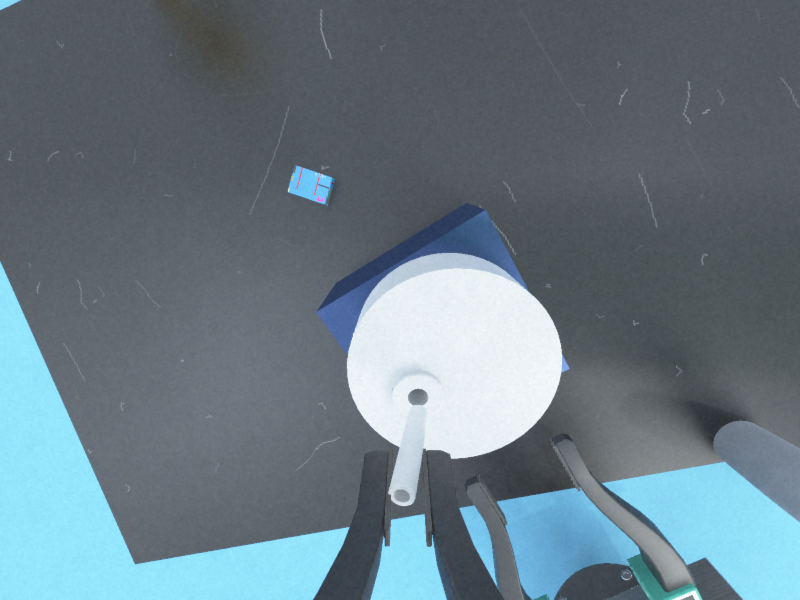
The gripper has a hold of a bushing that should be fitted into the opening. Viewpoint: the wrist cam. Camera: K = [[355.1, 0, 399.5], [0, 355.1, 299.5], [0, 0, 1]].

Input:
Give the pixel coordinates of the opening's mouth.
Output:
(418, 397)

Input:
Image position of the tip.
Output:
(418, 413)

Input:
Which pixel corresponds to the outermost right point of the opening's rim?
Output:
(428, 397)

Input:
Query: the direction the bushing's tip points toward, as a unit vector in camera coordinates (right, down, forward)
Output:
[0.17, -0.32, 0.93]

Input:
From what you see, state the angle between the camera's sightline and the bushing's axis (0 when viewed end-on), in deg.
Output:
37.1 degrees

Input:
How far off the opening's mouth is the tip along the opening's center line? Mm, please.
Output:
10.2 mm

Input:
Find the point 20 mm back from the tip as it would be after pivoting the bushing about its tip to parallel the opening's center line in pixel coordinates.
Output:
(421, 462)

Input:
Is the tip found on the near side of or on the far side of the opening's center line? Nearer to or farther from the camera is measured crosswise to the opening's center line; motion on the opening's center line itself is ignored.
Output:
Near side

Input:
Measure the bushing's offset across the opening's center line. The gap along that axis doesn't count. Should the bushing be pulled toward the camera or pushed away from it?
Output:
pushed

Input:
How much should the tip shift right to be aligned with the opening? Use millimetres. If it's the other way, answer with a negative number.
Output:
0.1

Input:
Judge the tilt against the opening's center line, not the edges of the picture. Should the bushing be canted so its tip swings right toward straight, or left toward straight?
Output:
Left

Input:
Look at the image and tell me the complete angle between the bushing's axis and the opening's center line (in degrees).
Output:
9.3 degrees
